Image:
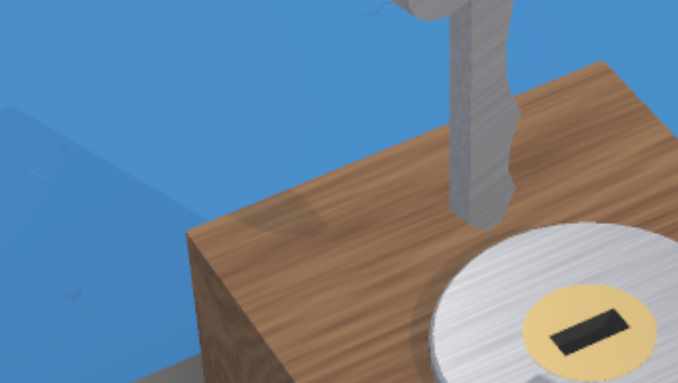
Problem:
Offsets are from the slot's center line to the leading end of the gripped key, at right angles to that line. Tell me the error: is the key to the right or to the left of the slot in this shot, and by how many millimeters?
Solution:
To the left, 10.0 millimeters
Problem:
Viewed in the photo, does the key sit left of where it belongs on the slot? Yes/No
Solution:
Yes
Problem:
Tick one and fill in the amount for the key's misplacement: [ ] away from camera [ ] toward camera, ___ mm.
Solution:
Away from camera, 3.9 mm
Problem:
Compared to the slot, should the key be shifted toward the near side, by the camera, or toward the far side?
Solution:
Toward the near side, 3.9 mm.
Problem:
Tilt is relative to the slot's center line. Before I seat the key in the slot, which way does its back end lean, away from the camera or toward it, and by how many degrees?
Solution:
Toward the camera, by 2 degrees.
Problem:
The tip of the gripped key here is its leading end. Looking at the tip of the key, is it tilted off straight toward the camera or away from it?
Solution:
Away
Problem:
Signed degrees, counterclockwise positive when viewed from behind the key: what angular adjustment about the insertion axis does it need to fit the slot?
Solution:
-17
